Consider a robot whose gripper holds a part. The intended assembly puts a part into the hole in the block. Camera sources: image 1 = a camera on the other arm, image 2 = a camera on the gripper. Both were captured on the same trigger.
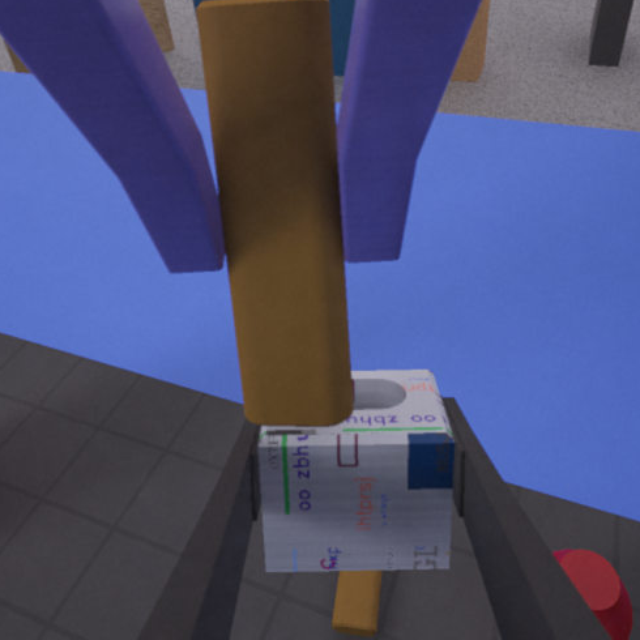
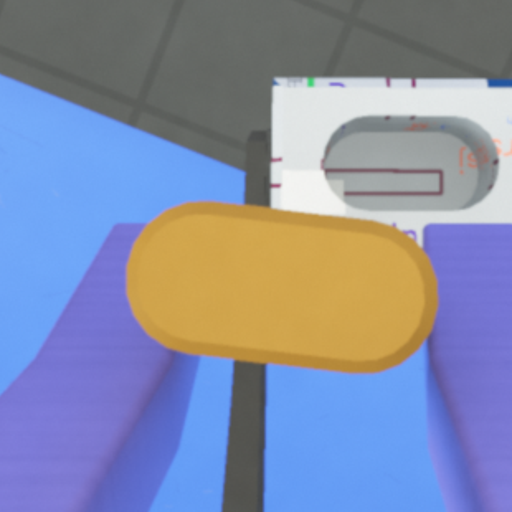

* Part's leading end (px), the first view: (299, 414)
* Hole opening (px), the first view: (351, 393)
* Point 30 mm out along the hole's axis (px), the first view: (350, 264)
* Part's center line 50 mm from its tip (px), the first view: (276, 160)
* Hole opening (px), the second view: (411, 162)
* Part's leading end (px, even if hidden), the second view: (331, 268)
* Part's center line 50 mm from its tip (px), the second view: (306, 277)
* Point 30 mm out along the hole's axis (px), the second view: (428, 144)
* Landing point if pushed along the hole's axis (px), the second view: (331, 267)
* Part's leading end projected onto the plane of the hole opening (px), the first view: (300, 431)

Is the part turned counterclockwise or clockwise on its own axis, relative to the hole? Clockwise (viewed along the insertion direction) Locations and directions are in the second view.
Clockwise

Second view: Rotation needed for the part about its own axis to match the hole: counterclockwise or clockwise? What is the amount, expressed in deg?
Counterclockwise, 7 degrees

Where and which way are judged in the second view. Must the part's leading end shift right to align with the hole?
Yes

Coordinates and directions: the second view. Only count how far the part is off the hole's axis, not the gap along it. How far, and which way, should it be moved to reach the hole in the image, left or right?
10.6 mm right

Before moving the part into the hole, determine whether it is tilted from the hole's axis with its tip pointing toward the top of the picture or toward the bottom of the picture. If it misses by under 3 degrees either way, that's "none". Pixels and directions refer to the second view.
none

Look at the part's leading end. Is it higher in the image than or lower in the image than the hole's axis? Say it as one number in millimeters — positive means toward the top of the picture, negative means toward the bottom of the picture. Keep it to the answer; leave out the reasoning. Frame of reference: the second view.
-13.9

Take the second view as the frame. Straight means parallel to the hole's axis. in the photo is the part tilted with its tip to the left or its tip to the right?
right

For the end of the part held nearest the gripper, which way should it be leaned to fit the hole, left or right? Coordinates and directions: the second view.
right

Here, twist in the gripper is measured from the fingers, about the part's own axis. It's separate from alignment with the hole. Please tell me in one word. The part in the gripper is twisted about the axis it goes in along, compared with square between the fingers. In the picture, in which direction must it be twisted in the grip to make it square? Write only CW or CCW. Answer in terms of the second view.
CCW
